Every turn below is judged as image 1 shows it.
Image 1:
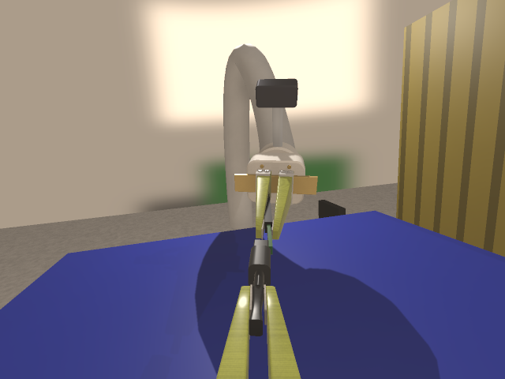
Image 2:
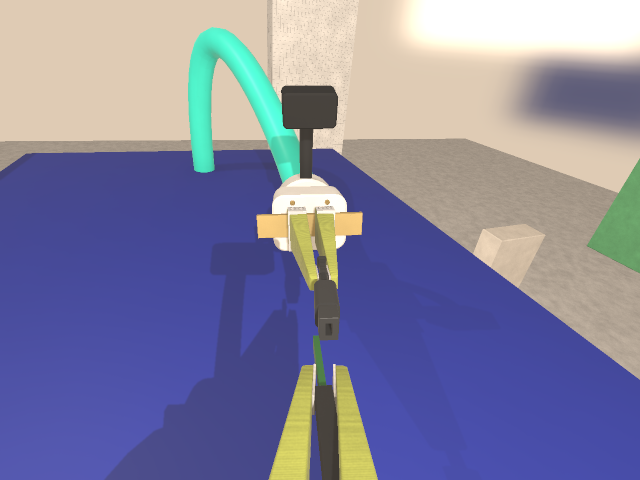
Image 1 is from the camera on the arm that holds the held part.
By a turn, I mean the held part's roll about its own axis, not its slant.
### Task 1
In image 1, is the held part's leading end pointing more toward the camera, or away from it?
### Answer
Away

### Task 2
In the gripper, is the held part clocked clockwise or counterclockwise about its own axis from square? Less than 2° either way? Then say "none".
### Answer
none
